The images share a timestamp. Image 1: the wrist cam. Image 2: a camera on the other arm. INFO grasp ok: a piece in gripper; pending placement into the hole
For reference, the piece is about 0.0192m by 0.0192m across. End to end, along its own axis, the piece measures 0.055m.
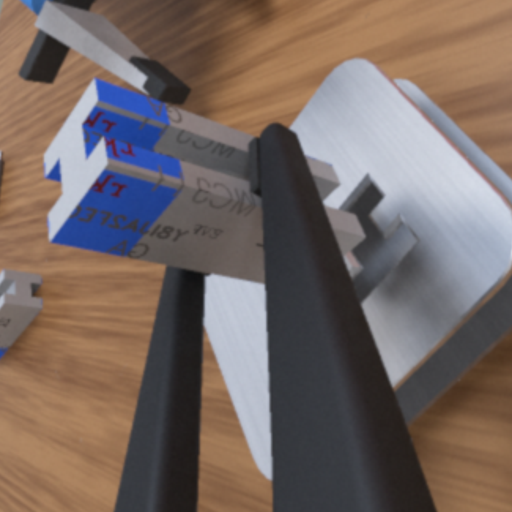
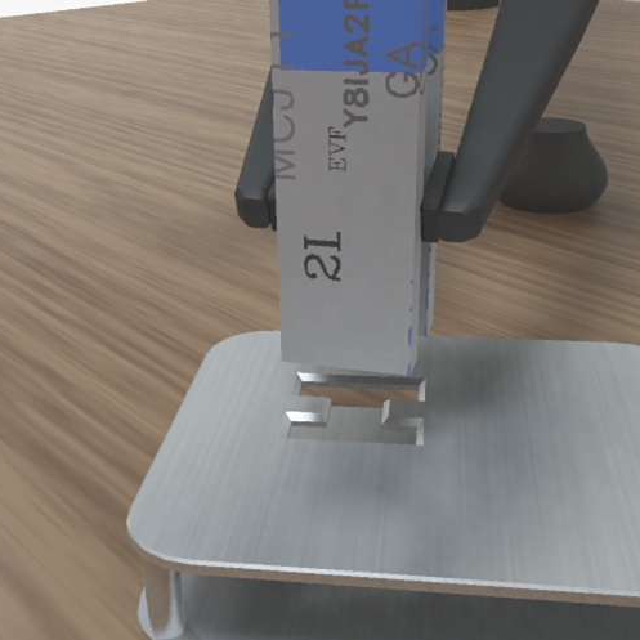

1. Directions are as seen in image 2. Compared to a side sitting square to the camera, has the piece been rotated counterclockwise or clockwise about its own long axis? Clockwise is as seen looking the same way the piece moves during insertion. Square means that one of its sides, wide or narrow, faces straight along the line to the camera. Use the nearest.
clockwise

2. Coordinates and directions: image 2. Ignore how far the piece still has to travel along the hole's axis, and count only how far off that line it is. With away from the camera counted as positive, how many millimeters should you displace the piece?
1.3 mm

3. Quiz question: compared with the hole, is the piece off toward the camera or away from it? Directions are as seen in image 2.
Toward it

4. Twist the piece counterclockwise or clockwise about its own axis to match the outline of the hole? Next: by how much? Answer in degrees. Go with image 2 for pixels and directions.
counterclockwise, 9°
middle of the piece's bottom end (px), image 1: x=317, y=227
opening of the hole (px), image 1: x=361, y=240
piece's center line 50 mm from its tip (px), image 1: x=102, y=167
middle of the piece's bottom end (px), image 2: x=359, y=341
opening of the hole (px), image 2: x=355, y=406
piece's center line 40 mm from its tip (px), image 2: x=361, y=73
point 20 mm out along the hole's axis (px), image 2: x=356, y=290
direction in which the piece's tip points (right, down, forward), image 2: [0.03, 0.89, 0.45]
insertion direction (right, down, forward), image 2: [0.03, 0.89, 0.45]
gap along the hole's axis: 12.2 mm
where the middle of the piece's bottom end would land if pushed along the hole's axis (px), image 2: x=359, y=410
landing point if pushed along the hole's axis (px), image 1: x=356, y=238

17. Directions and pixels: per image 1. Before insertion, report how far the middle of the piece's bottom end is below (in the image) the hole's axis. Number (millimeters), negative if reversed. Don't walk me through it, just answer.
-0.1
